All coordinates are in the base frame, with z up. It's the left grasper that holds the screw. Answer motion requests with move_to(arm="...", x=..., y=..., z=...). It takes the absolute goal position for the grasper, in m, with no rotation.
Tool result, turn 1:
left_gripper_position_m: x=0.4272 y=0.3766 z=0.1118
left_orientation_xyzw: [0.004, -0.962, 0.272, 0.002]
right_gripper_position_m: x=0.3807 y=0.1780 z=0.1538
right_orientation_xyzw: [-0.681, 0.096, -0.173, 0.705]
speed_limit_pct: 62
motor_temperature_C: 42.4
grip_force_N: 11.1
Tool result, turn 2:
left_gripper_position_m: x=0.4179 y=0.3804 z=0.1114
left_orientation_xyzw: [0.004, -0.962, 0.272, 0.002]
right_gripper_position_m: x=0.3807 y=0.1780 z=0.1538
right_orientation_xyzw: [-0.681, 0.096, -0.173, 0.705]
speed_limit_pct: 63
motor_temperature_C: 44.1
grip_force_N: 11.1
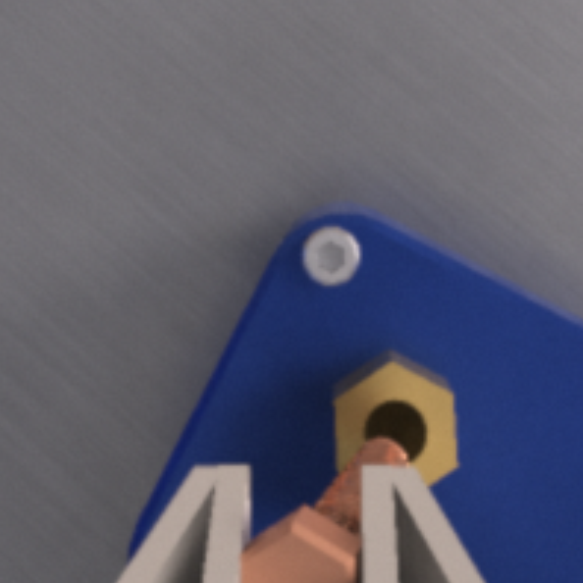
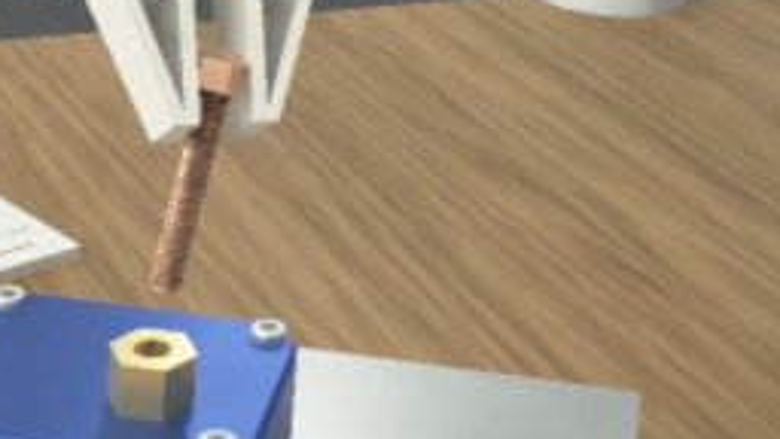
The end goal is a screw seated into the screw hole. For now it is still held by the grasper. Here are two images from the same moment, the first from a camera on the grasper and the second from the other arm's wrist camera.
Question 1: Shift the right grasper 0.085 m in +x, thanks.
move_to(arm="right", x=0.4657, y=0.1780, z=0.1538)
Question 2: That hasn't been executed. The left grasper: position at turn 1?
x=0.4272 y=0.3766 z=0.1118
